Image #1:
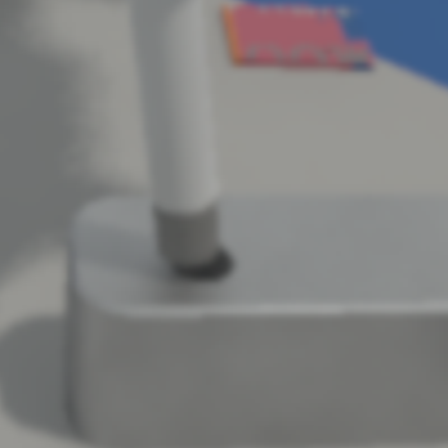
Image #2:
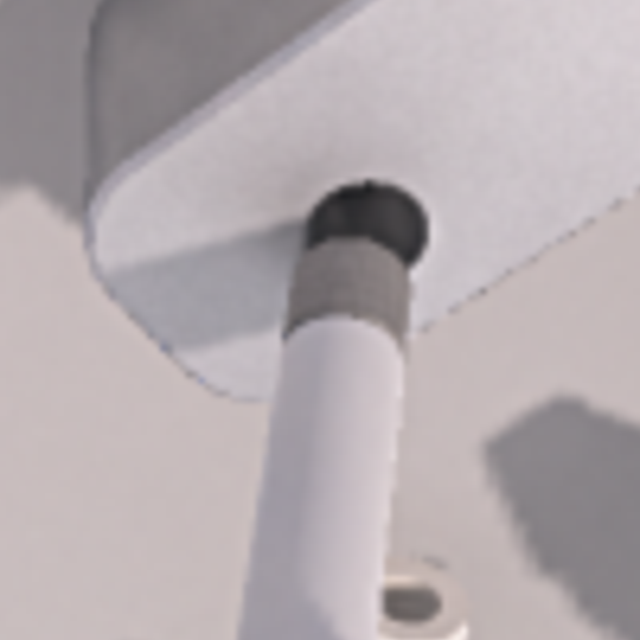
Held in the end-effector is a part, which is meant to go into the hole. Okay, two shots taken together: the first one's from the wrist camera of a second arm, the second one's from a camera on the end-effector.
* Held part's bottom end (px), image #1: (189, 250)
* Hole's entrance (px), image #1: (202, 261)
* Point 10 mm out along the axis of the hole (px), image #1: (208, 207)
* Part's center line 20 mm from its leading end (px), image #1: (178, 136)
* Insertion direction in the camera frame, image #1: [0.00, 0.71, 0.70]
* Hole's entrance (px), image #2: (366, 234)
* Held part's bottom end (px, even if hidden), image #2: (352, 279)
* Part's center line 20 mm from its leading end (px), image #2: (330, 453)
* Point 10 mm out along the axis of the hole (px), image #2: (375, 310)
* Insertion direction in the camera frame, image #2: [0.00, -0.68, 0.74]
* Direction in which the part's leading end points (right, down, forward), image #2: [0.14, -0.72, 0.68]
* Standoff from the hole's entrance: 3 mm
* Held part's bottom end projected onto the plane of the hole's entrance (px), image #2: (349, 258)
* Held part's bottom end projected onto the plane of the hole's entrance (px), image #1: (187, 265)
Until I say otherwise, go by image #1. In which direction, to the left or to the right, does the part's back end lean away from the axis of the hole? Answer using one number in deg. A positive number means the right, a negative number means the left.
-8.9
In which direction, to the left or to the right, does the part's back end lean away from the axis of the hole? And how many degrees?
8.9 degrees left
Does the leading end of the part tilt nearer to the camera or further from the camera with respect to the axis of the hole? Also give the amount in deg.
0.2 degrees nearer
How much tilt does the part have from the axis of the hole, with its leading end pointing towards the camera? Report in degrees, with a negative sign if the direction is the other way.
0.2
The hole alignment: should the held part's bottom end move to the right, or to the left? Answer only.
Right
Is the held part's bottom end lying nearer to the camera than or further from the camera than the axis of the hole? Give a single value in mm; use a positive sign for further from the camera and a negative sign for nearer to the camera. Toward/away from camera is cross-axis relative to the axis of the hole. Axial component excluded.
-1
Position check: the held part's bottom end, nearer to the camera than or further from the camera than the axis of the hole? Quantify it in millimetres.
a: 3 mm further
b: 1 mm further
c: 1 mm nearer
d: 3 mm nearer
c
